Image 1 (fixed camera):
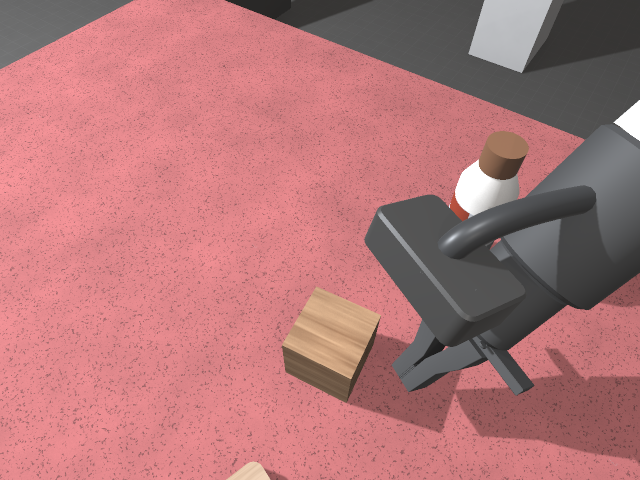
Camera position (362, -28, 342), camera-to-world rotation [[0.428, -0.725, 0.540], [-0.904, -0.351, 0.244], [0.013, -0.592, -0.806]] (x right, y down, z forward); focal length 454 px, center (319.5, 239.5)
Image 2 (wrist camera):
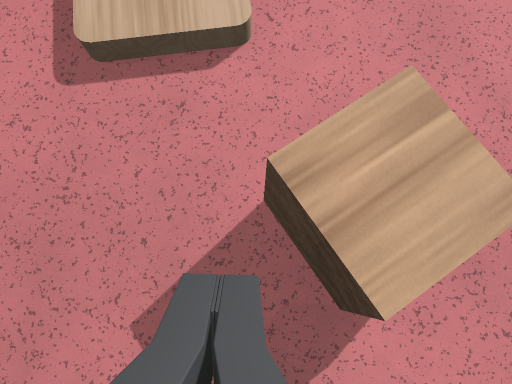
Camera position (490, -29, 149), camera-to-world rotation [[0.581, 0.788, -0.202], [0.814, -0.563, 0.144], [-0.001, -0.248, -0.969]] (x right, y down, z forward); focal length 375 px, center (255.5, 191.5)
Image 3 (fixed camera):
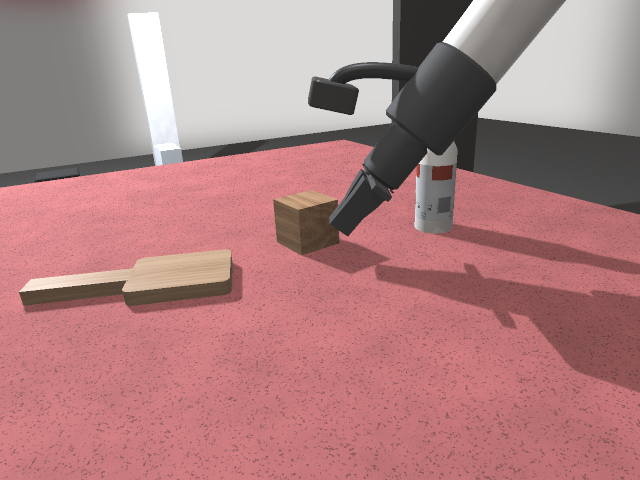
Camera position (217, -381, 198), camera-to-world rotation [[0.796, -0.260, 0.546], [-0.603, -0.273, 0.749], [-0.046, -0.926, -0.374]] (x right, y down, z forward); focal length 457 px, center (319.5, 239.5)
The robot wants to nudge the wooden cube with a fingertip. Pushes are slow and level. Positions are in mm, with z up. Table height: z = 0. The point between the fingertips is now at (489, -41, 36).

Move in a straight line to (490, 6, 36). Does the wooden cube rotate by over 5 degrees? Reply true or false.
false

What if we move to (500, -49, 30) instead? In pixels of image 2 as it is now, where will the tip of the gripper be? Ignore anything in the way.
(221, 353)

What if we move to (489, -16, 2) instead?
(282, 263)
